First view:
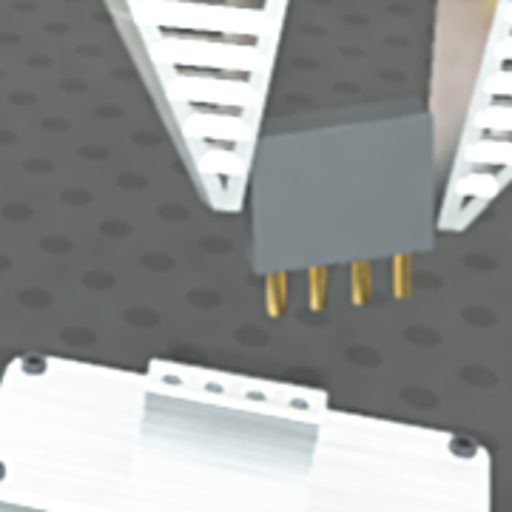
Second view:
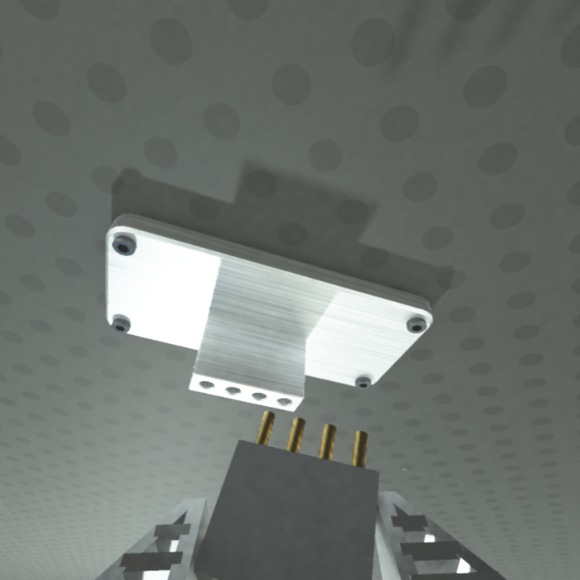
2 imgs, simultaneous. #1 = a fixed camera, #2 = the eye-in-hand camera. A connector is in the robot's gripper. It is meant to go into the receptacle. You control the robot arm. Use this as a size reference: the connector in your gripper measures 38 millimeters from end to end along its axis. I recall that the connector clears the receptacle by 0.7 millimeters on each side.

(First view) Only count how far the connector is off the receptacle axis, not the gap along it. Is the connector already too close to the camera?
No
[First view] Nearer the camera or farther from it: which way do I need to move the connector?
Nearer the camera.
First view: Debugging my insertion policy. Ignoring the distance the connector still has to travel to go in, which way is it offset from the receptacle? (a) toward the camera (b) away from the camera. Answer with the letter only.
b
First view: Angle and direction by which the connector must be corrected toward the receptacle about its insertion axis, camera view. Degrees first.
19° clockwise
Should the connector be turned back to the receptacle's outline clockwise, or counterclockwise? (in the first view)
clockwise
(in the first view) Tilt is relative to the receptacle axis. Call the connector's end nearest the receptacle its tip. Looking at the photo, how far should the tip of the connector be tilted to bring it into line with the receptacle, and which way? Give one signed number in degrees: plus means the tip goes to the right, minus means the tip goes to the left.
-11°
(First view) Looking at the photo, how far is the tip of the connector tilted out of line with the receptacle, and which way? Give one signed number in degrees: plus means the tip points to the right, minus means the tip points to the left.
11°
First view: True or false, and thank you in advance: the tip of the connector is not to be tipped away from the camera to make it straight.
False
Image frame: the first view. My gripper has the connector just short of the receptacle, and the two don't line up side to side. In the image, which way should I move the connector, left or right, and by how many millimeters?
Left, 16.1 mm
